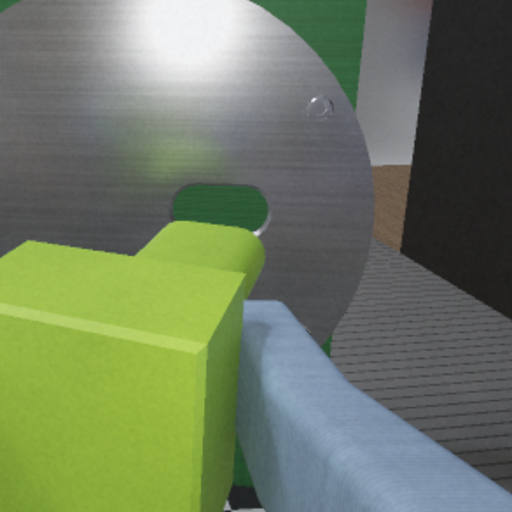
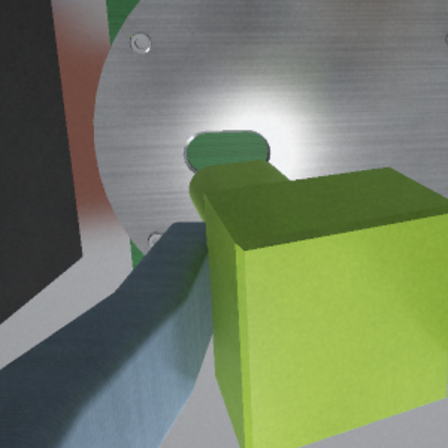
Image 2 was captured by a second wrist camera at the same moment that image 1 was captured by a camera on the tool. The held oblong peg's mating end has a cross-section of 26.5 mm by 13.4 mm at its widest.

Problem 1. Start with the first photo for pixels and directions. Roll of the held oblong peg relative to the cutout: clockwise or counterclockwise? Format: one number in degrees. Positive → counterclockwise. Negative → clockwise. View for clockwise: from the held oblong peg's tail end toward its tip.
0

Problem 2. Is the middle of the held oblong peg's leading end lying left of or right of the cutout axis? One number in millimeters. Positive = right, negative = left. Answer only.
-3.5

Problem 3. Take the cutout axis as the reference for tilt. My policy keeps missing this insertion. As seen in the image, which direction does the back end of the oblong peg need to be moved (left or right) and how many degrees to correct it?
Right, 16 degrees
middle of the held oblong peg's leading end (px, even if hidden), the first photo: (211, 248)
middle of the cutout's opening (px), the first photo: (220, 211)
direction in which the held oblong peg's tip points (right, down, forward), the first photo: [0.40, -0.26, 0.88]
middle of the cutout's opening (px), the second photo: (227, 153)
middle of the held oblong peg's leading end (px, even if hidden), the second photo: (234, 183)
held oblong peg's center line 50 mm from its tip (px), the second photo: (293, 255)
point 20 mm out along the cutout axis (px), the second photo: (224, 172)
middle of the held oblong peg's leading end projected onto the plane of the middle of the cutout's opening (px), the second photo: (237, 152)
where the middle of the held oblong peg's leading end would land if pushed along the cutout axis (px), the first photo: (207, 211)
